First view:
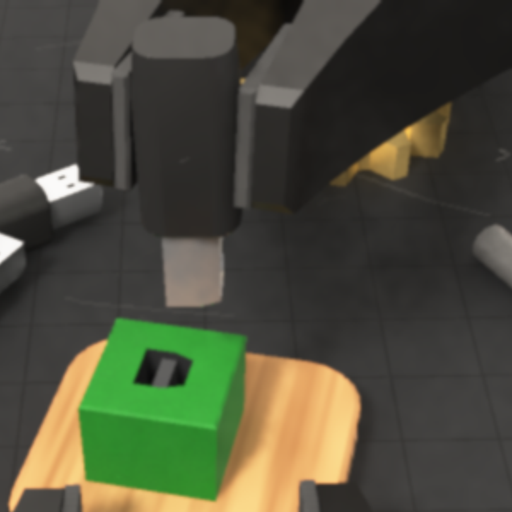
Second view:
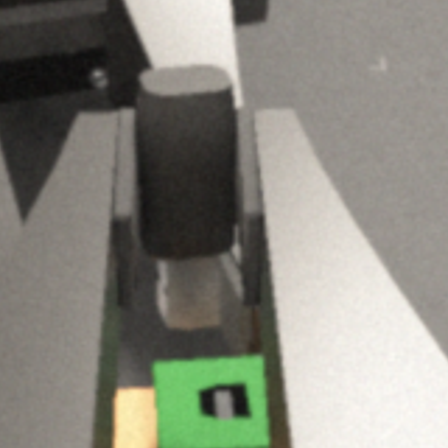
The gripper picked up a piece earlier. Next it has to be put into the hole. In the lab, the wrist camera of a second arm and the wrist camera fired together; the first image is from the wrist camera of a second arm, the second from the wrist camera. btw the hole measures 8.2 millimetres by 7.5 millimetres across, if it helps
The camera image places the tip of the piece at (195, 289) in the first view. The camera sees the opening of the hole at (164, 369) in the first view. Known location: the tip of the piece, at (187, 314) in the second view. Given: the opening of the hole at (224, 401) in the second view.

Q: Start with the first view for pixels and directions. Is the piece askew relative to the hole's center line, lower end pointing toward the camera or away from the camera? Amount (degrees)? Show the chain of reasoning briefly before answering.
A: If it were straight, the piece would be seen about 53° from end-on
It's seen about 51° from end-on
Its top leans 53 - 51 = 2° toward the camera, so its lower end points away from the camera
So: 2 degrees away
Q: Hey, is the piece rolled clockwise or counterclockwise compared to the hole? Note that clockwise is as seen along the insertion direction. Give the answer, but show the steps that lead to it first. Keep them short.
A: Across its lower end, its midline runs from (169, 288) to (222, 289)
Matched to the hole, that would run from (169, 286) to (221, 292)
So it's rolled about 9° counterclockwise
So: Counterclockwise
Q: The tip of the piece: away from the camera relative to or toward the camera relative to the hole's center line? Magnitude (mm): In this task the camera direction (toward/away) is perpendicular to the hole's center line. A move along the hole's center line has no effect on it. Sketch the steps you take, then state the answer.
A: The first view: lower end at (195, 289), hole at (164, 369)
The second view: lower end at (187, 314), hole at (224, 401)
Let g be the gap along the axis, d the offset away from the first view's camera, and s the offset to the right in the first view
s ≈ 4.7 mm
In the first view it looks 10.8 mm out along the axis: 0.76 g + 0.65 d - 0.01 s = 10.8
In the second view it looks 12.3 mm out along the axis: 0.77 g - 0.6 d - 0.21 s = 12.3
Solving: g = 15.8 mm, d = -1.8 mm
So: 1.8 mm toward
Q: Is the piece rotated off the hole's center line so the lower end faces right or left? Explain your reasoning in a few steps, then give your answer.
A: Lower end at (195, 289)
30 mm back along its center line: (186, 89)
If it were straight, that would be at (193, 85)
The difference has a component of 7.7 px left
At about 8.36 px/mm, that's 7.7 / 8.36 = 0.9 mm
Its top leans asin(0.9 / 30) = 2° that way, so its lower end points right
So: Right
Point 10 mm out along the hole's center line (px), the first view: (162, 315)
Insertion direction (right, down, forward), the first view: [0.02, 0.68, 0.73]
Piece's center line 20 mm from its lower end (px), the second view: (186, 191)
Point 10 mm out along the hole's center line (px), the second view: (223, 347)
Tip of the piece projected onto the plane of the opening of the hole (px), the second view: (190, 400)
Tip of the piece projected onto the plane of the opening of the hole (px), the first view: (196, 377)
